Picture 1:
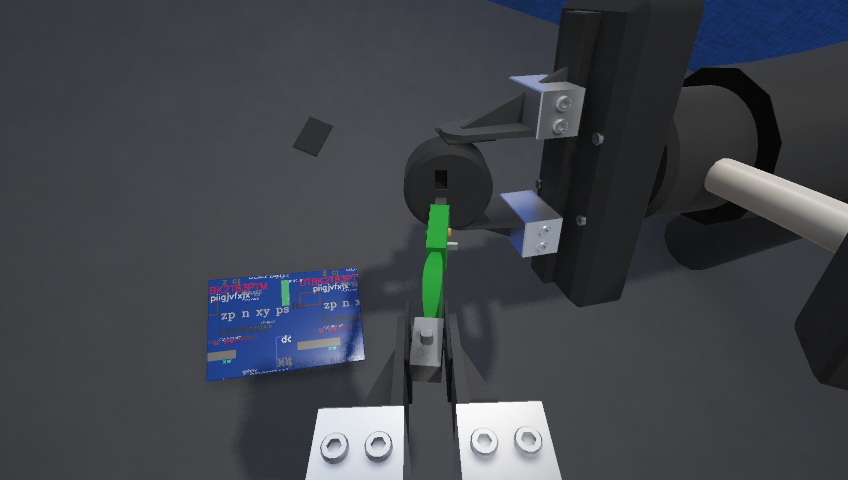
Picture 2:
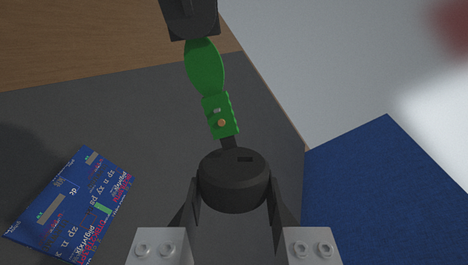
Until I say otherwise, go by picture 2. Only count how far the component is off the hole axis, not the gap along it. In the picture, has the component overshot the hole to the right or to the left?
It has overshot to the left.

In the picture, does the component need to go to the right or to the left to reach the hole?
It needs to go to the right.

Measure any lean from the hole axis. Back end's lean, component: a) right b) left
b

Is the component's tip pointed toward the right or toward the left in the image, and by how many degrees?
Toward the right, 16°

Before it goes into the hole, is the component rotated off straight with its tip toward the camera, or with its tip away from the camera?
It's rotated with its tip toward the camera.

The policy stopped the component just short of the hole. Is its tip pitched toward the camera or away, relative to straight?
Its tip is pitched toward the camera.
